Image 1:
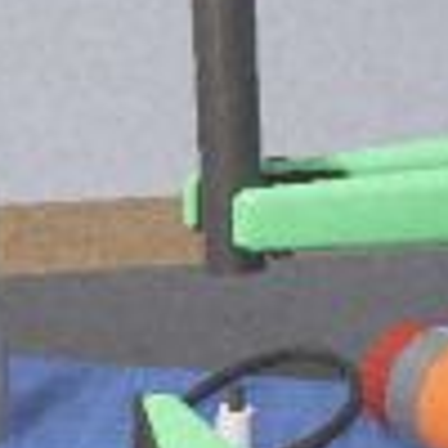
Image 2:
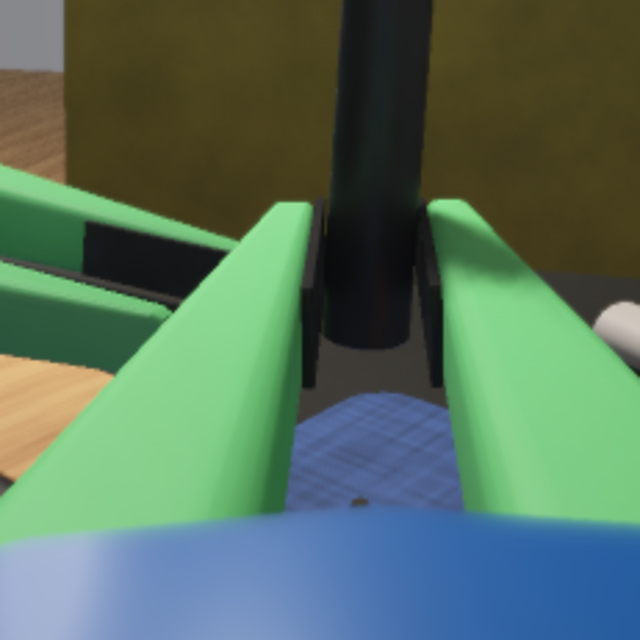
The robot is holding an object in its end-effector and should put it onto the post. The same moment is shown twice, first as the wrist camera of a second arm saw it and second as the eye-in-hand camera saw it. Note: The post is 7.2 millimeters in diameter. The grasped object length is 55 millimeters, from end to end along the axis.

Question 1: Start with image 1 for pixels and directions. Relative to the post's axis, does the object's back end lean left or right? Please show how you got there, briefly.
Leading end at (235, 270)
30 mm back along its center line: (227, 103)
If it were straight, that would be at (235, 103)
The difference has a component of 8.2 px left
At about 5.78 px/mm, that's 8.2 / 5.78 = 1.4 mm
Its back end leans asin(1.4 / 30) = 3° that way, so its leading end points right
So: left

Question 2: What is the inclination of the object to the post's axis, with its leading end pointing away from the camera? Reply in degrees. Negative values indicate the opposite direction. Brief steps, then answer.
If it were straight, the object would be seen about 77° from end-on
It's seen about 79° from end-on
Its back end leans 79 - 77 = 2° farther from the camera, so its leading end points closer to the camera
So: -2

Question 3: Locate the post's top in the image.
(236, 383)

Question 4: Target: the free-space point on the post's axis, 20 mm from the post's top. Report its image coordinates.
(236, 278)

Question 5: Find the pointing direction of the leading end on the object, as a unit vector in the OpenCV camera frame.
[0.07, 0.99, 0.14]

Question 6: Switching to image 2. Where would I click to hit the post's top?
(360, 502)

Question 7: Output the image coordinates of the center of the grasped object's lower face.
(364, 334)

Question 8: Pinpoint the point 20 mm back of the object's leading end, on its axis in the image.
(375, 174)

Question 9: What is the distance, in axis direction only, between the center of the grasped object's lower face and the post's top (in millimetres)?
21.5

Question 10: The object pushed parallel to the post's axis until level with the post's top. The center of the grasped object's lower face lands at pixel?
(362, 501)

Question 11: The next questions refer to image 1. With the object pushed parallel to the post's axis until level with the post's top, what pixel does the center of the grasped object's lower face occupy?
(235, 383)
